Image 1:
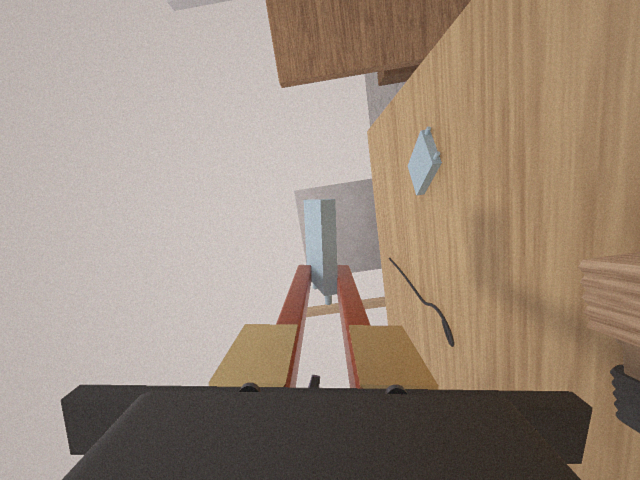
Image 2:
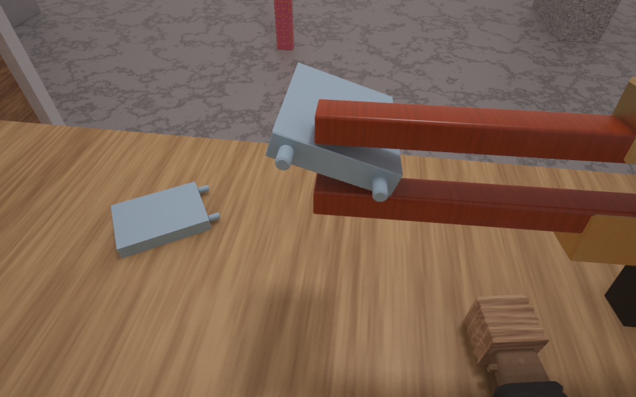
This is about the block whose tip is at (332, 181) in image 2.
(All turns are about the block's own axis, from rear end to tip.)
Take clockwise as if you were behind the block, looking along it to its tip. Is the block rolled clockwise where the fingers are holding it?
no
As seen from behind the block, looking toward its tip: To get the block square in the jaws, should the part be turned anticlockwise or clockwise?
clockwise
